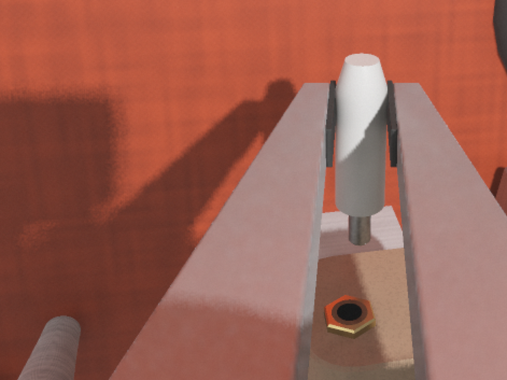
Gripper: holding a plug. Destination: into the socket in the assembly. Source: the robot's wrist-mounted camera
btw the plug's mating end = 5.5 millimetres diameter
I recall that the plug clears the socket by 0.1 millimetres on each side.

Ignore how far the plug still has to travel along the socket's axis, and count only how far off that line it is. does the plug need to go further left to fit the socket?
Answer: yes
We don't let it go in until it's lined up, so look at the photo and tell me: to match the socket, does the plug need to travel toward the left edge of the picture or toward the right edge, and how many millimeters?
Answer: Toward the left edge, 2 mm
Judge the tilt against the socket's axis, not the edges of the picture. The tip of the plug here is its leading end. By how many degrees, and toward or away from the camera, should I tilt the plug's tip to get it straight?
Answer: 1.9 degrees, toward the camera.
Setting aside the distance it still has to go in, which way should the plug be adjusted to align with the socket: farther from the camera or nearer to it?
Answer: Nearer
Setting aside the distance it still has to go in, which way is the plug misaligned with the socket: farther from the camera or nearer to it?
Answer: Farther
